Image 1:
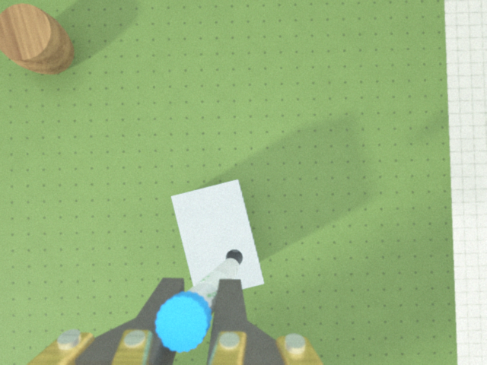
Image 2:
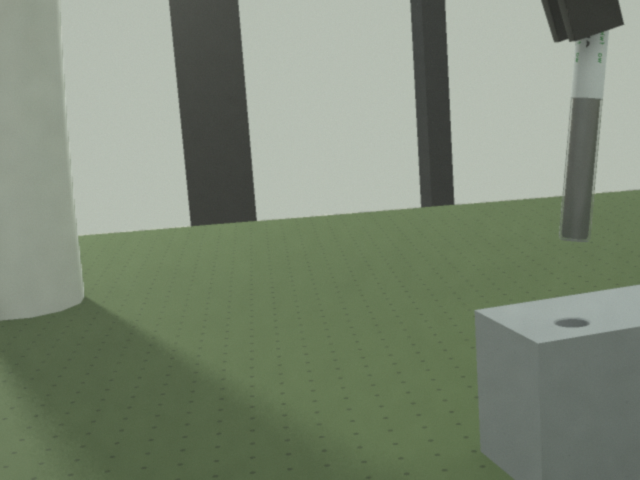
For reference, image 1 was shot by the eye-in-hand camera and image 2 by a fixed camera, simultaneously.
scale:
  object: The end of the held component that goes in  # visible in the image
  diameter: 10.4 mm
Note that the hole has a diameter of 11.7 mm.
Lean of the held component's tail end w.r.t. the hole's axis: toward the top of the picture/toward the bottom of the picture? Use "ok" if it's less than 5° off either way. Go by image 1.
up

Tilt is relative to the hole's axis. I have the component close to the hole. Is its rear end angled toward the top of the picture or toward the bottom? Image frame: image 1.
Top

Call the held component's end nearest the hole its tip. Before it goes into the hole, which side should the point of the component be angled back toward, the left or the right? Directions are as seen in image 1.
It should be angled back toward the left.

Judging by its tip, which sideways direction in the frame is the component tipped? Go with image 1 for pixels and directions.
Right
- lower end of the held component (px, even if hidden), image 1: (230,267)
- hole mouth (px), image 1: (234,258)
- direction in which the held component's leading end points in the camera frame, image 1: [0.08, 0.15, 0.99]
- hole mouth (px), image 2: (572,322)
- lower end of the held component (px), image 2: (574,240)
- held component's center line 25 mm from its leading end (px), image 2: (580,166)
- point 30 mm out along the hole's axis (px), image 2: (570,236)
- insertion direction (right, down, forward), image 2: [0.07, 0.98, 0.19]
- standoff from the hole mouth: 28.4 mm
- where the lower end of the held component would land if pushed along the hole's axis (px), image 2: (576,320)
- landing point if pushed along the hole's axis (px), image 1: (232,255)
